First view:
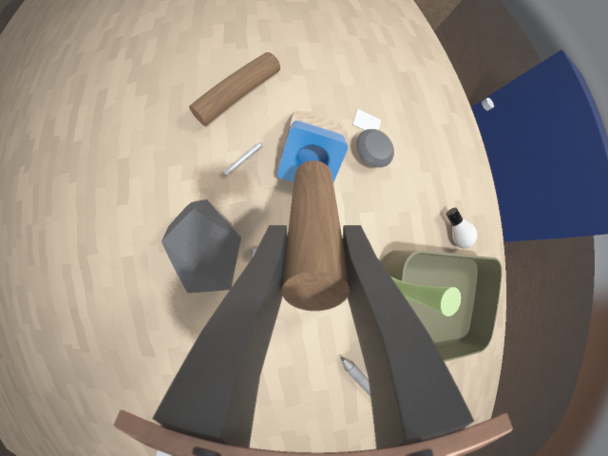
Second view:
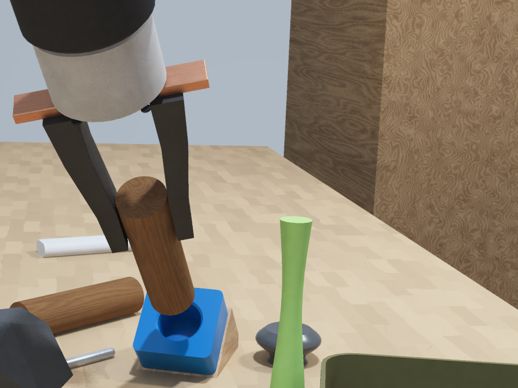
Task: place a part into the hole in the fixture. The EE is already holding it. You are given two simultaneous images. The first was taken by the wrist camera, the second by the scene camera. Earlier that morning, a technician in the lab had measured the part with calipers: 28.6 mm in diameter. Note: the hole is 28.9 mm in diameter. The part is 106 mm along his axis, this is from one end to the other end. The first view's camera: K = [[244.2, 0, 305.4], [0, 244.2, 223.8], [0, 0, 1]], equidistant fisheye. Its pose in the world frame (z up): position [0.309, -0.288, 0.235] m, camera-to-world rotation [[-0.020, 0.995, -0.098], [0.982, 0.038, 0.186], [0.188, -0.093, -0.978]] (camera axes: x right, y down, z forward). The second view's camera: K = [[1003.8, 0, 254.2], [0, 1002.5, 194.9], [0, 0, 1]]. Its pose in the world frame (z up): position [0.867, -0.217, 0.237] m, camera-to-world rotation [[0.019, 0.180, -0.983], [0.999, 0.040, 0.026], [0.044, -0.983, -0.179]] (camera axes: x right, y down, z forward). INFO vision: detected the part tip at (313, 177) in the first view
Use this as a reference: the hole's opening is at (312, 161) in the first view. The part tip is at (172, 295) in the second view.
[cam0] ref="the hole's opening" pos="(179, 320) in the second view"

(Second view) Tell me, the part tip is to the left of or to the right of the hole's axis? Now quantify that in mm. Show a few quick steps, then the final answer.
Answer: Tip at (172, 295), hole at (179, 320)
Gap along the axis ≈ 31.8 mm
Pushed straight in, it lands at (180, 319)
Its miss has a component of 1.6 px right
Scale that way ≈ 1.53 px/mm
Offset = 1.6 / 1.53 = 1.0 mm
=> right, 1.0 mm
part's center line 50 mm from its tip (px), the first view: (314, 215)
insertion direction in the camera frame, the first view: [0.03, -0.61, 0.79]
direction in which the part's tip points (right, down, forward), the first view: [0.01, -0.61, 0.79]
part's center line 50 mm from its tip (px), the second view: (158, 252)
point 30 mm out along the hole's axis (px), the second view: (171, 297)
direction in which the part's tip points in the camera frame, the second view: [0.09, 0.59, 0.81]
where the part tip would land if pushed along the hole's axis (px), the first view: (313, 161)
